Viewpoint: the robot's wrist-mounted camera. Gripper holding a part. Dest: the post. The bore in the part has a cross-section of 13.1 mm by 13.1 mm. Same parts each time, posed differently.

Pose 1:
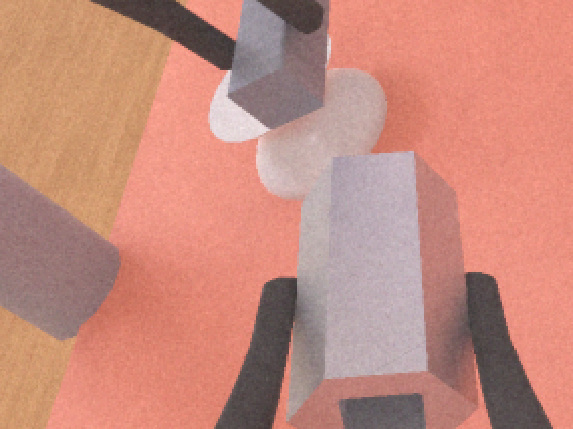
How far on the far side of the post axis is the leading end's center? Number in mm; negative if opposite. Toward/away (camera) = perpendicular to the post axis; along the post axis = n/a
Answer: 24.8

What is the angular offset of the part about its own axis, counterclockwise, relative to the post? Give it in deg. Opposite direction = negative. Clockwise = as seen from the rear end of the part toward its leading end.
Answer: -29.8

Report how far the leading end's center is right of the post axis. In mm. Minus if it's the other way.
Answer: 20.1

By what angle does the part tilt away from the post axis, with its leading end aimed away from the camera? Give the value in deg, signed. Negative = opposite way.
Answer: 4.9

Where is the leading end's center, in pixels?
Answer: (378, 196)

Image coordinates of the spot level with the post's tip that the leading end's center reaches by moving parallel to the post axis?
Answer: (378, 181)

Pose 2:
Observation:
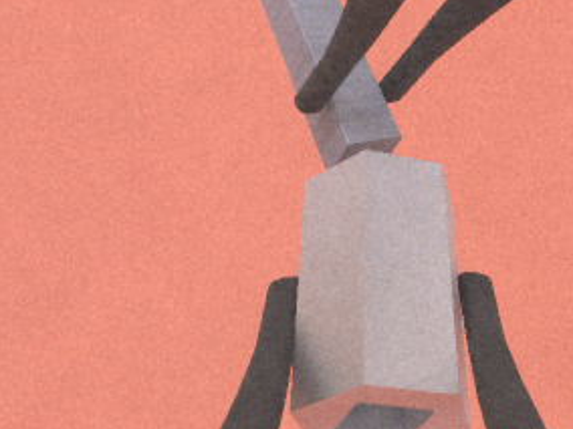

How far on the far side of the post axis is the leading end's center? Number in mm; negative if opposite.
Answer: -0.1

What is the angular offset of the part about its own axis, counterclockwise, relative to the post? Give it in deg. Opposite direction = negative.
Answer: 2.0

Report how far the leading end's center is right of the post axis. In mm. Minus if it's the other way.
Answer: 0.1

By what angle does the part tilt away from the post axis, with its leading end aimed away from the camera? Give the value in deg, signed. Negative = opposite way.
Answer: 13.1

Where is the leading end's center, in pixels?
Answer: (380, 193)

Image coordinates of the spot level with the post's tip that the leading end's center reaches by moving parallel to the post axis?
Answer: (365, 156)

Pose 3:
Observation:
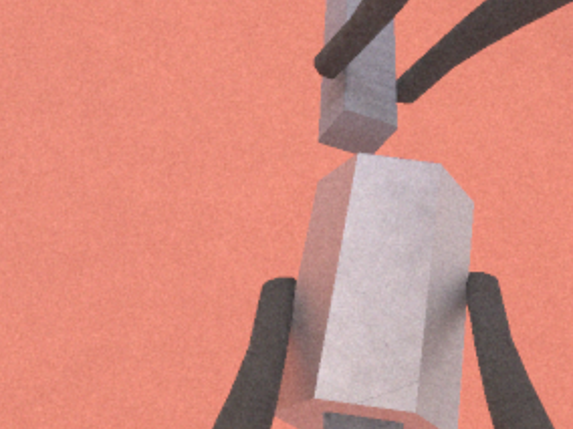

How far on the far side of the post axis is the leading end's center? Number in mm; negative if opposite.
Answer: -1.2

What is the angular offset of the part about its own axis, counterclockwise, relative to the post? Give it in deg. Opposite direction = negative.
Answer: 27.1

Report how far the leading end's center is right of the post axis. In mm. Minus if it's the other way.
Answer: 7.7

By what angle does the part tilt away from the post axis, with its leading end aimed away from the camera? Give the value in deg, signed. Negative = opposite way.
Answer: -6.0

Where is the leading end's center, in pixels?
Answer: (396, 190)

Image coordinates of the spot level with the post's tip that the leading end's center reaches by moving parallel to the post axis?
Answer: (394, 130)

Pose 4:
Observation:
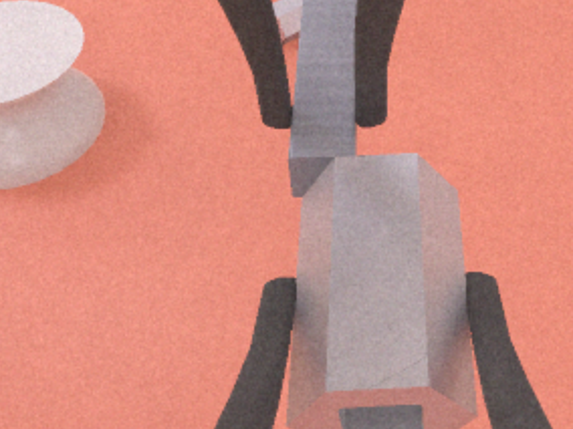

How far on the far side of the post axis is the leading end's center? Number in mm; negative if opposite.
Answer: 4.0

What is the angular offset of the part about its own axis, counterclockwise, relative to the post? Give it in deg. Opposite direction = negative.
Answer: 2.8

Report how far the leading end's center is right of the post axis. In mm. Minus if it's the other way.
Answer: 11.1

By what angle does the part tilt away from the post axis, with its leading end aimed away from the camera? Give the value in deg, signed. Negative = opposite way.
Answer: -2.7

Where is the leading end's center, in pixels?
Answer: (379, 193)

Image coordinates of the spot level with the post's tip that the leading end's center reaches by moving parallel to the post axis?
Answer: (379, 189)

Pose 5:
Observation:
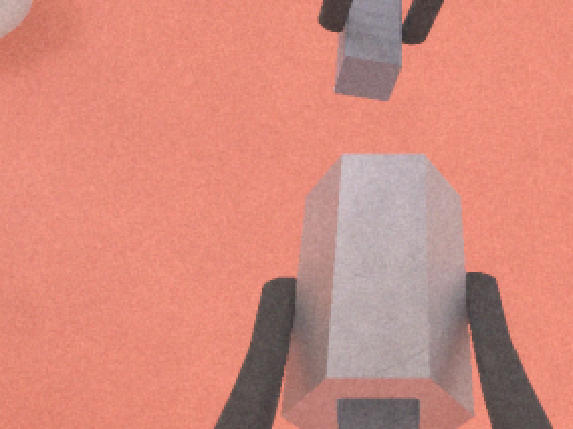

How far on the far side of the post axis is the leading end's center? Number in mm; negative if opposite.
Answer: 2.8

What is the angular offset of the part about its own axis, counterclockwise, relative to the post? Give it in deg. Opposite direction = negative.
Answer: 13.5

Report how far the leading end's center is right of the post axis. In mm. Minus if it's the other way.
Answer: 4.1

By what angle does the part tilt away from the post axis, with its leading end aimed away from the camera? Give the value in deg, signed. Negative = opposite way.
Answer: 3.8

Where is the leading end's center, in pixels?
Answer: (383, 195)

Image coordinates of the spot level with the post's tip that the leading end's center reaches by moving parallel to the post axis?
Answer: (385, 88)

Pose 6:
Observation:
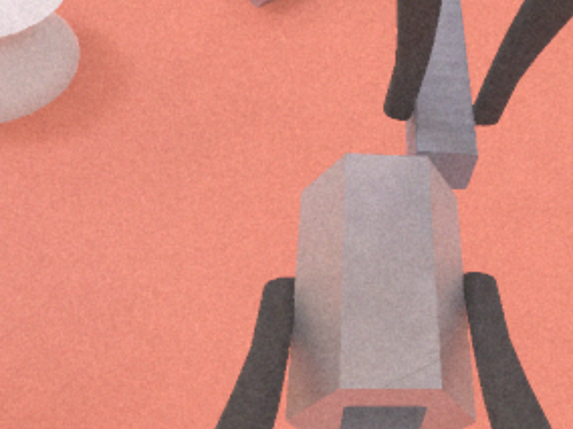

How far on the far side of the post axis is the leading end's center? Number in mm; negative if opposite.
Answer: -2.5

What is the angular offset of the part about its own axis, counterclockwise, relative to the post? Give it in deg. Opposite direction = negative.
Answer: 2.3

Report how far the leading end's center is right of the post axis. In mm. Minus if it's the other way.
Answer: -12.7

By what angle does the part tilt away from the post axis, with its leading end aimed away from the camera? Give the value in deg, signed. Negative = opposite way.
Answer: 0.0

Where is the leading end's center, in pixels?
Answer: (380, 193)

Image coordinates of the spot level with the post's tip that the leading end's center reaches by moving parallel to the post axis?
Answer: (379, 166)
